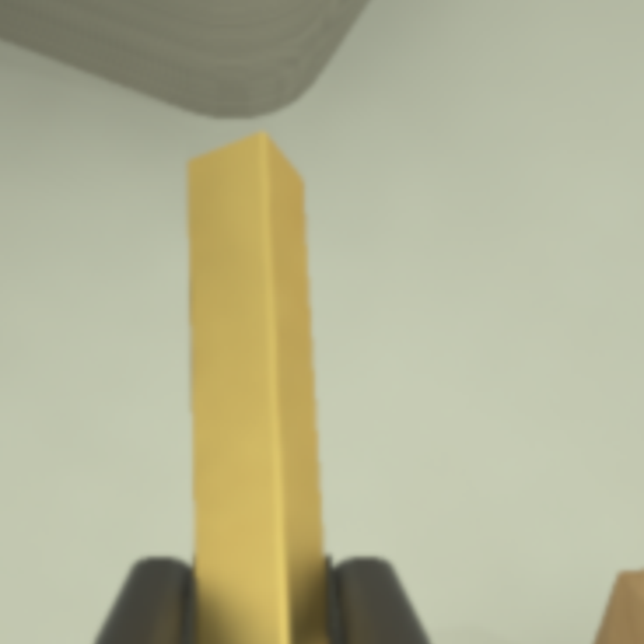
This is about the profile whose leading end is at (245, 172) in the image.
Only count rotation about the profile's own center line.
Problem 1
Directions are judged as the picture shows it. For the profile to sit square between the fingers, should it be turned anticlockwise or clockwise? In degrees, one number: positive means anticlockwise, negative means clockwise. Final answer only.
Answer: -28.4
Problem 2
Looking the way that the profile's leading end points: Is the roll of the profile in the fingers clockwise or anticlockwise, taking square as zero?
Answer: anticlockwise
